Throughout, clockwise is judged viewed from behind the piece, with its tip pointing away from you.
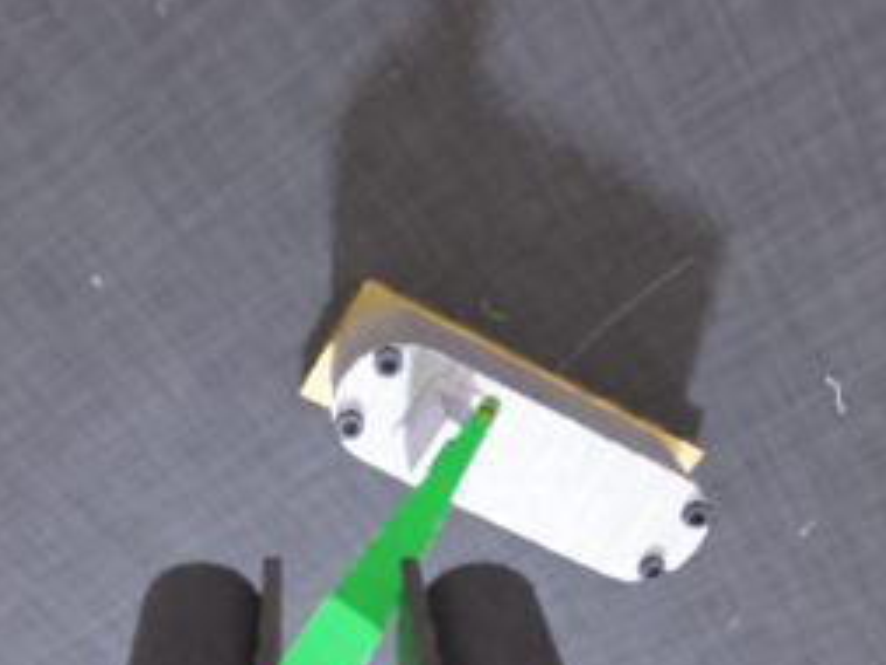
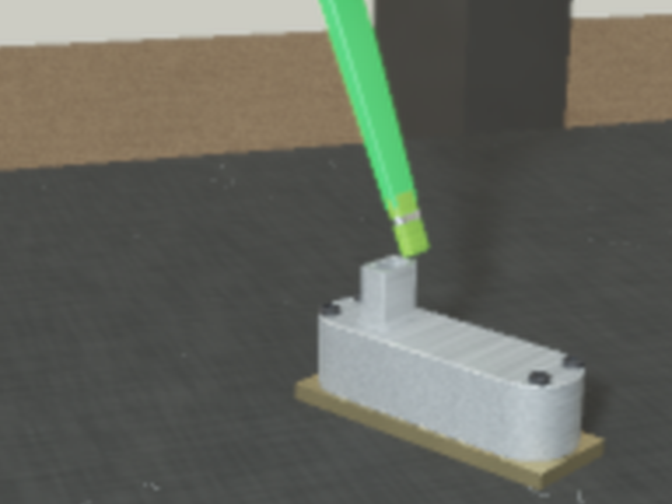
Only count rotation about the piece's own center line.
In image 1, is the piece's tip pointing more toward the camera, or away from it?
away
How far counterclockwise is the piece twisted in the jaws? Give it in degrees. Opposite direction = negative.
-30
